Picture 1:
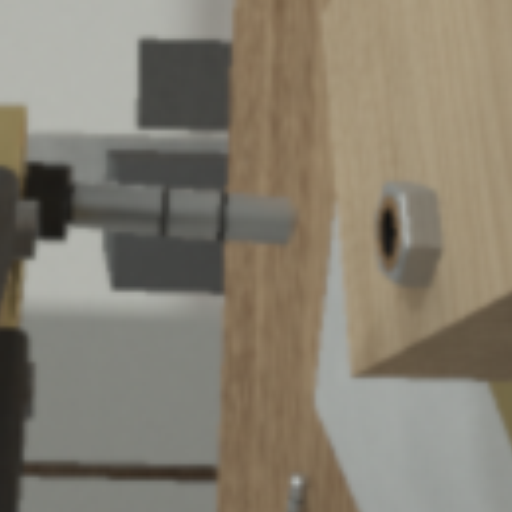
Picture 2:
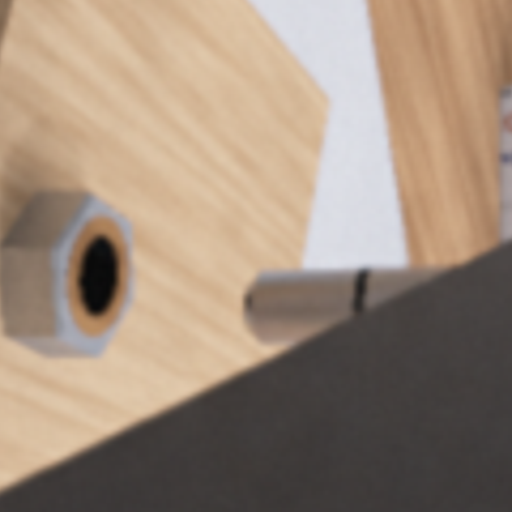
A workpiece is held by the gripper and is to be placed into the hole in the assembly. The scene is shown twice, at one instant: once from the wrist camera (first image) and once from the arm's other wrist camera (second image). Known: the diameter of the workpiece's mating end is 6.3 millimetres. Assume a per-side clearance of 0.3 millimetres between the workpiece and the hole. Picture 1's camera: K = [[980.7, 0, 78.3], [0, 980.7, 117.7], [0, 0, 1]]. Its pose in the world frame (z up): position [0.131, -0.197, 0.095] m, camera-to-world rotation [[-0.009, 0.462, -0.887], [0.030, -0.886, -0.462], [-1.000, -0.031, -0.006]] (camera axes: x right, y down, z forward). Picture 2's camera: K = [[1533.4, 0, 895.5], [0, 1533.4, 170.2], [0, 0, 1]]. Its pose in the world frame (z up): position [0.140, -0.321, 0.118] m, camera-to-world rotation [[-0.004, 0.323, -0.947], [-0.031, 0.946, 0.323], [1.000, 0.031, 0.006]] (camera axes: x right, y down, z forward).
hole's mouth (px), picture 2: [98, 275]
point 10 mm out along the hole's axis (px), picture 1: [313, 230]
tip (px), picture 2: [251, 308]
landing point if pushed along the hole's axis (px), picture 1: [393, 225]
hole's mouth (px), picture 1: [388, 232]
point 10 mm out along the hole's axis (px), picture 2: [218, 279]
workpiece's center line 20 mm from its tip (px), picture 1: [142, 209]
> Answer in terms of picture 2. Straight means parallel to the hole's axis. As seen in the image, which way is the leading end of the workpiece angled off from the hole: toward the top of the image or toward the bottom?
bottom
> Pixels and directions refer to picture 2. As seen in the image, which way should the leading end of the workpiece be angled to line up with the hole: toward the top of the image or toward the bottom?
top
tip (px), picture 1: [294, 222]
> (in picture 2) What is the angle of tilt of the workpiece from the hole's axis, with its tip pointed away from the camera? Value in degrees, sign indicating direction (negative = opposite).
-5.7
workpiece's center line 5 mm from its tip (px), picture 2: [312, 306]
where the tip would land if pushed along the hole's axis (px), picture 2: [94, 303]
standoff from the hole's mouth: 13 mm
